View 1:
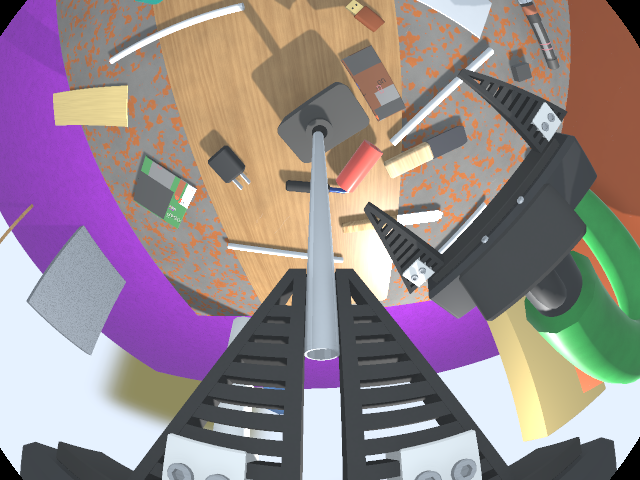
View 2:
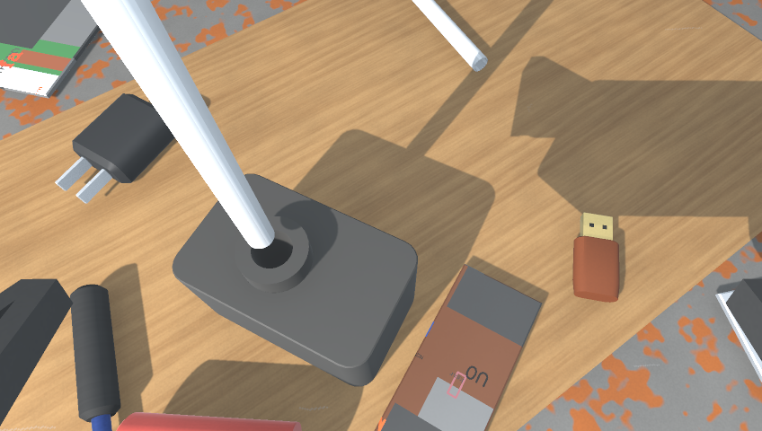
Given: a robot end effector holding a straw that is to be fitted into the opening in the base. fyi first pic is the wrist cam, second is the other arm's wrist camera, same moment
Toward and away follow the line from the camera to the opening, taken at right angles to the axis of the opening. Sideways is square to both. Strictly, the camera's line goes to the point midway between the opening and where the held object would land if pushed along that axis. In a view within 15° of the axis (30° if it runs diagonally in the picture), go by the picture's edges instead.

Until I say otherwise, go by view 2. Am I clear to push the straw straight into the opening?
Yes. It's lined up and straight, so guide it straight in.
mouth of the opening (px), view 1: (319, 132)
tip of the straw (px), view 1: (318, 136)
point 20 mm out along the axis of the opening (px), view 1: (319, 138)
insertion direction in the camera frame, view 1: [0.00, -0.66, 0.75]
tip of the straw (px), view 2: (260, 235)
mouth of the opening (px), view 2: (271, 248)
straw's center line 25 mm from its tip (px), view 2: (235, 194)
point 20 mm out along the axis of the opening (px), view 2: (255, 220)
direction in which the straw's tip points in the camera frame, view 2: [0.02, 0.45, 0.89]
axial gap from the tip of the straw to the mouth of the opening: 8.1 mm
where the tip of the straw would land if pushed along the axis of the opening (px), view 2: (267, 246)
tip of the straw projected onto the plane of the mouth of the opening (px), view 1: (318, 133)
